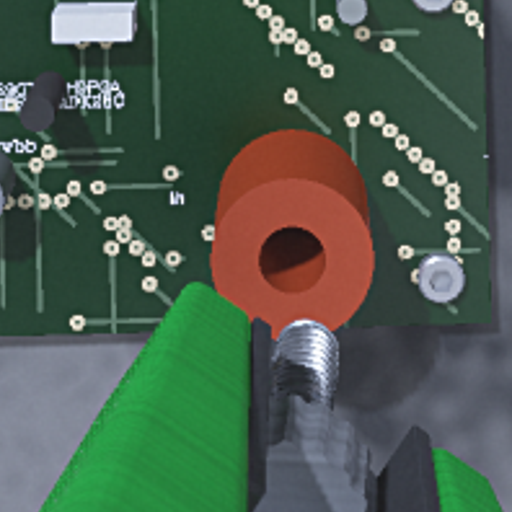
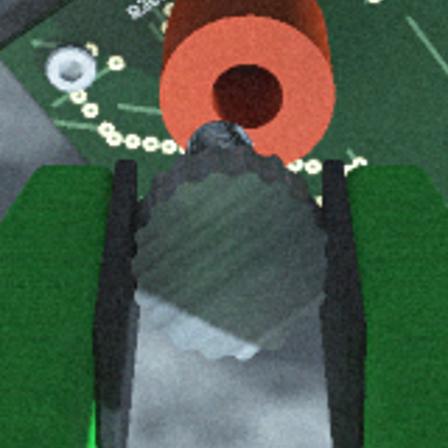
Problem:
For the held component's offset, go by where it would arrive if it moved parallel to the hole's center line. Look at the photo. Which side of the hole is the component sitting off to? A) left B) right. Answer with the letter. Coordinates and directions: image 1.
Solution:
B
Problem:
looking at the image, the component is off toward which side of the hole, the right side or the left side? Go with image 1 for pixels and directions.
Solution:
the right side
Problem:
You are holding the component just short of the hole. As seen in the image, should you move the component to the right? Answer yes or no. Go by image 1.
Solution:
No
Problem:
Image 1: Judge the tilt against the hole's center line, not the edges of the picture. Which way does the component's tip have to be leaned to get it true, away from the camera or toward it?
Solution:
Away
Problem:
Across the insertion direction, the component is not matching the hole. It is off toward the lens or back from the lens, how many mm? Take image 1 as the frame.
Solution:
Back from the lens, 2.3 mm.
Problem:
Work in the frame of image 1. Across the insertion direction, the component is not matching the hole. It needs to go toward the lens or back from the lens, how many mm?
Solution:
Toward the lens, 2.3 mm.
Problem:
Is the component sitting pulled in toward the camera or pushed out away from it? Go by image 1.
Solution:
Pushed out away from the camera, 2.3 mm.
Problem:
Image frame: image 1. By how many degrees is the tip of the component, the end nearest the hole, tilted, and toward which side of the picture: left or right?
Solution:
6° to the right
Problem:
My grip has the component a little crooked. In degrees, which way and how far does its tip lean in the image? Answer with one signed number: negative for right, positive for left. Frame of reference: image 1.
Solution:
-6°
